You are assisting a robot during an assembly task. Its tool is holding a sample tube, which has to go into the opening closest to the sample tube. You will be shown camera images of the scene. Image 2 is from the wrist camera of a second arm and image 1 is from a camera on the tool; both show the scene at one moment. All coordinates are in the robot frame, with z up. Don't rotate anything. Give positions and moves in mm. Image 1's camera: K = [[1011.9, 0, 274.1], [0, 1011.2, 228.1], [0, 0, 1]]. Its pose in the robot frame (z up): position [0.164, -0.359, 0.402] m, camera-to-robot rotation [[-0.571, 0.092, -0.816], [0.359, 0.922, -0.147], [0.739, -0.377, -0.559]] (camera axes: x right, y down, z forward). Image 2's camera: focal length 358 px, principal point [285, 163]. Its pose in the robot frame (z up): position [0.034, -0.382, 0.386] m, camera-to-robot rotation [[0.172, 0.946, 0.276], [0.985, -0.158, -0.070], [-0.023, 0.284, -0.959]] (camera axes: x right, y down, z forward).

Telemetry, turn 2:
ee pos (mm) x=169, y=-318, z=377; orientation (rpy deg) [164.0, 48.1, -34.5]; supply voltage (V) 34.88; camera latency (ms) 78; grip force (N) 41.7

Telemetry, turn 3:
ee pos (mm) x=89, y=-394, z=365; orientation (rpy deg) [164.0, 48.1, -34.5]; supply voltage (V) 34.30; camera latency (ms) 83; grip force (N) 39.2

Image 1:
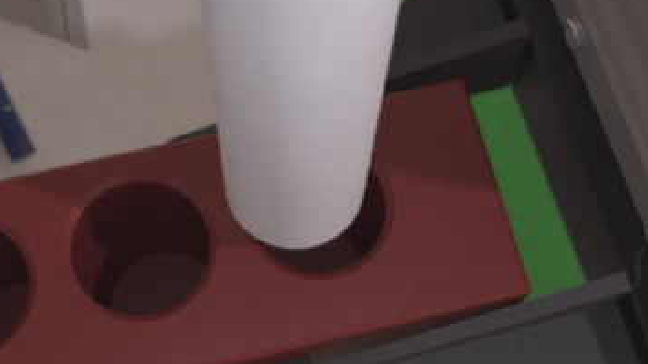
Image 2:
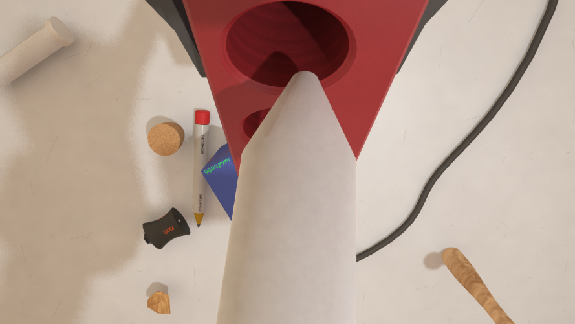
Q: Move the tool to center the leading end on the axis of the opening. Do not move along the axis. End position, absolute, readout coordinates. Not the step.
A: x=86, y=-397, z=369
